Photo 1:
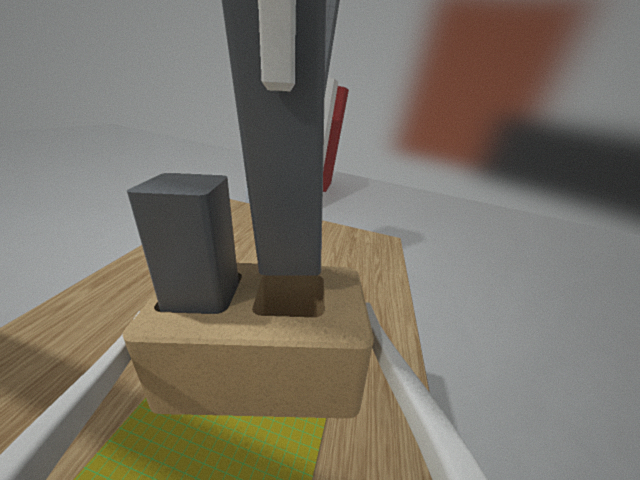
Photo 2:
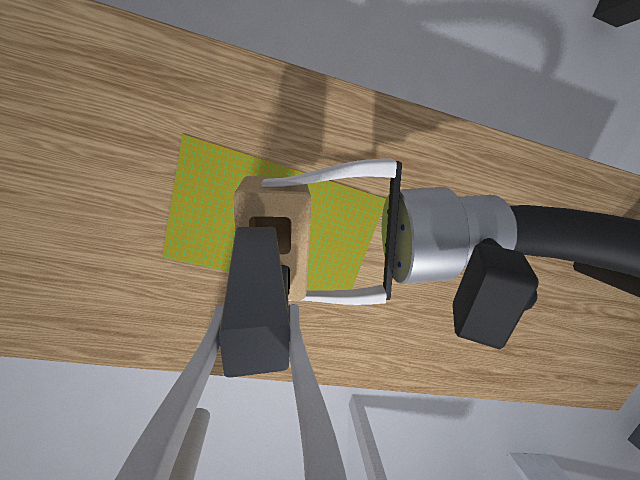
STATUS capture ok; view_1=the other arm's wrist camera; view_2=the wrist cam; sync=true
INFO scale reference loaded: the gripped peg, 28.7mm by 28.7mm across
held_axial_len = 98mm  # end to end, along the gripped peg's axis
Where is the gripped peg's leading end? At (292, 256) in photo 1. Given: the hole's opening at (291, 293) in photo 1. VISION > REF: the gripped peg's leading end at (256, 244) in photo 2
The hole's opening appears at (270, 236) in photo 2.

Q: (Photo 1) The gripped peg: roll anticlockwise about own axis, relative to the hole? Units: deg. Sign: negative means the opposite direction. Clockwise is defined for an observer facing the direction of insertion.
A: 0
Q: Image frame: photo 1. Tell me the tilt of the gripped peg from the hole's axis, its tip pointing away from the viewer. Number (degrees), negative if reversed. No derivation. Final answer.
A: 5
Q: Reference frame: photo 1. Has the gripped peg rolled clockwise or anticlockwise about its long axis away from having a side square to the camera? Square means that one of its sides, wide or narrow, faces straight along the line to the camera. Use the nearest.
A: clockwise
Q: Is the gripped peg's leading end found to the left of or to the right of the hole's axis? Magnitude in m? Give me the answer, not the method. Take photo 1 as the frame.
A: 0.0005 m right
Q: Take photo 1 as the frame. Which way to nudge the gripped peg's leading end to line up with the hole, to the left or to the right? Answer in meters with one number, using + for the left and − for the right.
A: 0.0005
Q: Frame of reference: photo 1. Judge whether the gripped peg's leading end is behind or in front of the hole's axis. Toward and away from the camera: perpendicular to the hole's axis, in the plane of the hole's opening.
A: behind
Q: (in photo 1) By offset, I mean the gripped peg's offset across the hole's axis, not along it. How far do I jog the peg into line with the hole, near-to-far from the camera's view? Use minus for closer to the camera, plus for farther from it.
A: -9.4 mm
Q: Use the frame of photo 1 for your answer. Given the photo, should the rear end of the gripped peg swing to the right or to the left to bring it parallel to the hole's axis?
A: right
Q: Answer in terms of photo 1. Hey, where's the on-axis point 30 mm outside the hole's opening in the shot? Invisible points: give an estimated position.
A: (291, 238)
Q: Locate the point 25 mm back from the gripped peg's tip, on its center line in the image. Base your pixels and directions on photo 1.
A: (289, 211)
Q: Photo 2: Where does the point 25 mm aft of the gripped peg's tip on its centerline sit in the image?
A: (256, 262)
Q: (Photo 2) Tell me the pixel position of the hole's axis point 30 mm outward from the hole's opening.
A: (268, 253)
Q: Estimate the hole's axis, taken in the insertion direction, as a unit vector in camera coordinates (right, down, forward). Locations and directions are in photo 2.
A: [-0.11, -0.43, 0.90]
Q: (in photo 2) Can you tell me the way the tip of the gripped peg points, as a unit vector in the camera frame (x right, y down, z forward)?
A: [-0.20, -0.46, 0.87]
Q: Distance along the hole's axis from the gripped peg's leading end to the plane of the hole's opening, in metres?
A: 0.0150 m
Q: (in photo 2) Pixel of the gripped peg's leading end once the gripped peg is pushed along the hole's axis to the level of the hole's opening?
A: (258, 236)
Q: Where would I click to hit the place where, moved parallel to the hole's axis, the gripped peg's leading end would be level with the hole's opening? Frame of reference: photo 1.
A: (292, 281)
